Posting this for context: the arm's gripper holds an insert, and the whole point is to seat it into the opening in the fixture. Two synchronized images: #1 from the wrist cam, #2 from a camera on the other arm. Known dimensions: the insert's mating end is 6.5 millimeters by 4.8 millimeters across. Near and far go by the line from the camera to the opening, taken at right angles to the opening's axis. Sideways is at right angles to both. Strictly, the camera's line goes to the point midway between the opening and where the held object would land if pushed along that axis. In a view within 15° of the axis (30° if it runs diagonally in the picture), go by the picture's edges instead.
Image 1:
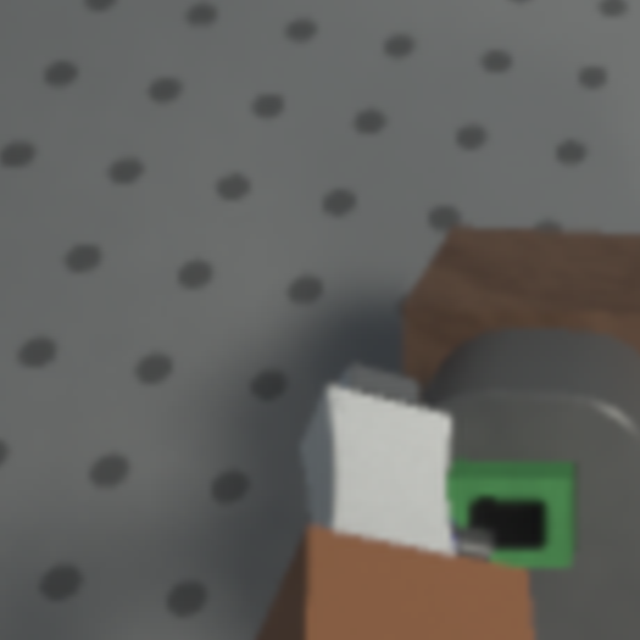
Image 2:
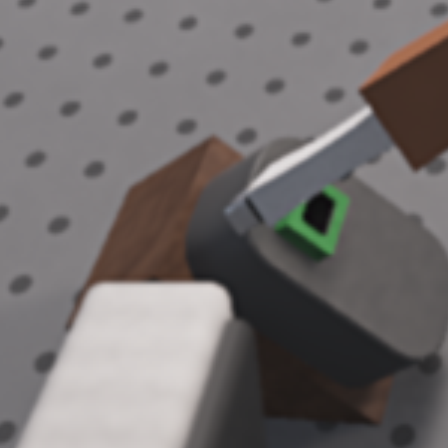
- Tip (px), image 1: [376, 393]
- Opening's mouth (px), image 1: [508, 523]
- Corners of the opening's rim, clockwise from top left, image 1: [469, 498], [546, 499], [546, 548], [470, 547]
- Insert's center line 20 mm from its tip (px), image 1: [379, 524]
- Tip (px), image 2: [239, 215]
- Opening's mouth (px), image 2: [319, 211]
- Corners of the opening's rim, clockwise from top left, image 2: [313, 185], [336, 202], [325, 237], [301, 219]
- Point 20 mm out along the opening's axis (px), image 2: [398, 166]
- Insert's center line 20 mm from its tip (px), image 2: [337, 153]
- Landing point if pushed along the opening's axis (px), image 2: [231, 220]
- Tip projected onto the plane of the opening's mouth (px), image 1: [381, 384]
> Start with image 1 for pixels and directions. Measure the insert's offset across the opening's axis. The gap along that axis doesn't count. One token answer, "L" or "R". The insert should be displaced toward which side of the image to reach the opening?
R
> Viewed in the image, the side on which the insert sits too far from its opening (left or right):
Left
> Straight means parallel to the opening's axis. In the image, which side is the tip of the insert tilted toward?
Left
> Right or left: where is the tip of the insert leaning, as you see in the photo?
left
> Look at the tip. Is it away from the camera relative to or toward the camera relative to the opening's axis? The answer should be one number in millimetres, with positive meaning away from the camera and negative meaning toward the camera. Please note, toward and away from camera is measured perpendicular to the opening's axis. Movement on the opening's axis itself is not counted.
-9.2
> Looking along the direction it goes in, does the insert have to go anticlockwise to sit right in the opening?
Yes
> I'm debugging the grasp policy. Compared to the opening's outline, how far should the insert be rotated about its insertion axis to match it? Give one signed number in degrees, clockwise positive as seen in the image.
-23°
